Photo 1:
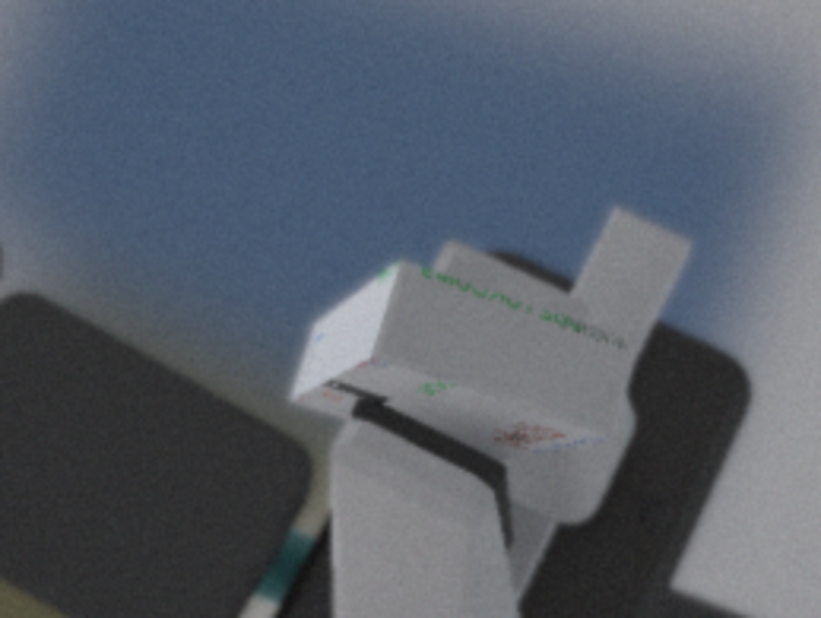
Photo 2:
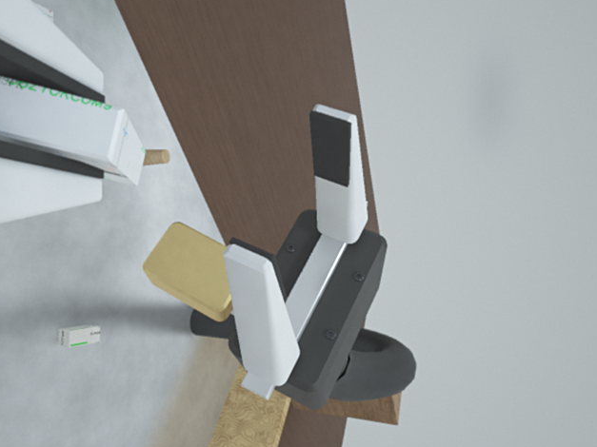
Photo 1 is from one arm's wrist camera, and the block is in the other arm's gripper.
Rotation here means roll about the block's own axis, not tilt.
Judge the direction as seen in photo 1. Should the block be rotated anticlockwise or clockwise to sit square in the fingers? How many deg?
12° clockwise
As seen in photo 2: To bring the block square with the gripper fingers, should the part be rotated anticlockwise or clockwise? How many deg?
12° anticlockwise
